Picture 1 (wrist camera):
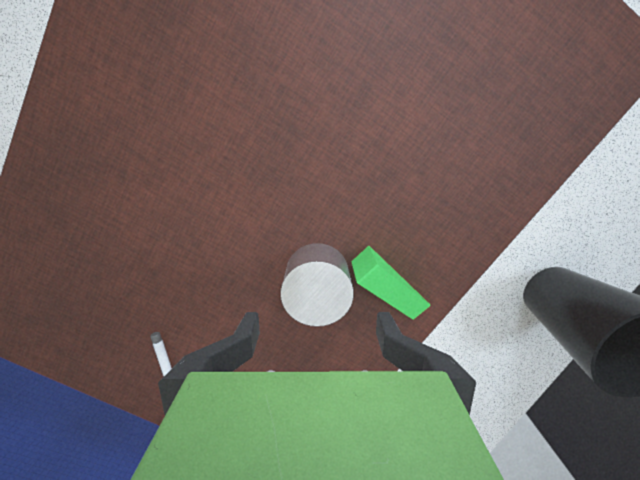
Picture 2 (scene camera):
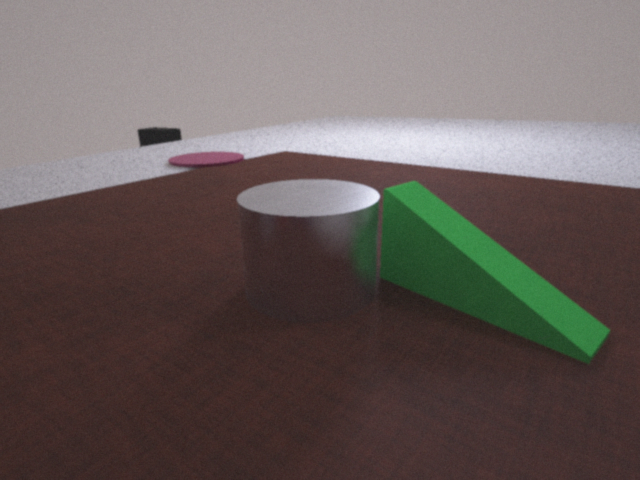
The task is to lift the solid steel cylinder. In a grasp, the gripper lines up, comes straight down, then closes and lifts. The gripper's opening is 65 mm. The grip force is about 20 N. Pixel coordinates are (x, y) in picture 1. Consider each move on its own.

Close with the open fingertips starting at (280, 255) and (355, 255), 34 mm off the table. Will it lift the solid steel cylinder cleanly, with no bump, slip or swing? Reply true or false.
false

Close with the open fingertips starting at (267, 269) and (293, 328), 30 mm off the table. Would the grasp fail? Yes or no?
Yes
